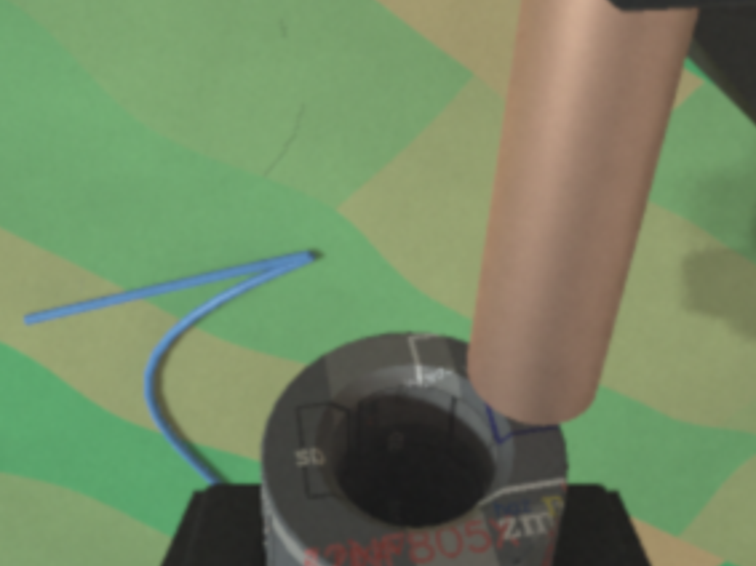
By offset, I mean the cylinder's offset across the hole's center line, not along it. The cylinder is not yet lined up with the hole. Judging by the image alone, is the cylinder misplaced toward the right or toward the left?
Toward the right
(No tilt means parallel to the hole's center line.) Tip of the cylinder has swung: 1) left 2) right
1
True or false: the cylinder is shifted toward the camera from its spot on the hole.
False
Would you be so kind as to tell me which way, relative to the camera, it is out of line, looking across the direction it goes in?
Away from the camera
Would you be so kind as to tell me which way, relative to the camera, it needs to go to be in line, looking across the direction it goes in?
Toward the camera
